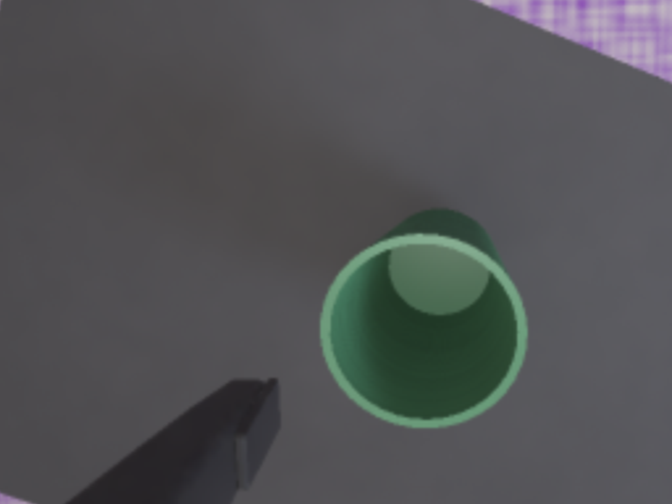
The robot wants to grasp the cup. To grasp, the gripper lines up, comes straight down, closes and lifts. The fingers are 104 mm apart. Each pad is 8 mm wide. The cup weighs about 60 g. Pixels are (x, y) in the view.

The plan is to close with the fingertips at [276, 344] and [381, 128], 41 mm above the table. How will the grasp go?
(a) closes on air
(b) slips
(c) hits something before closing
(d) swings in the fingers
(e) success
a
